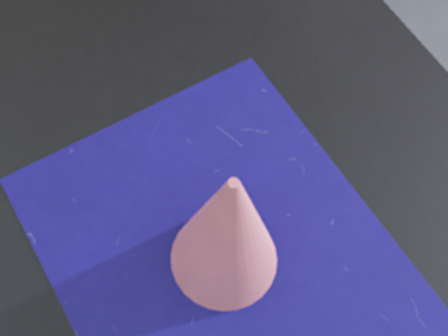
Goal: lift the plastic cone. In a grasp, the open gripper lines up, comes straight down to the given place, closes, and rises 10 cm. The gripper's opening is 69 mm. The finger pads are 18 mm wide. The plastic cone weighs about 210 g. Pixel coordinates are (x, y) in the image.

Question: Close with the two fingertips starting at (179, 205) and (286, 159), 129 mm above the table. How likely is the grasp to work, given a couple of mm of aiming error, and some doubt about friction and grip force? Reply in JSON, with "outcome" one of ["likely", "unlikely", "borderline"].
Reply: {"outcome": "borderline"}
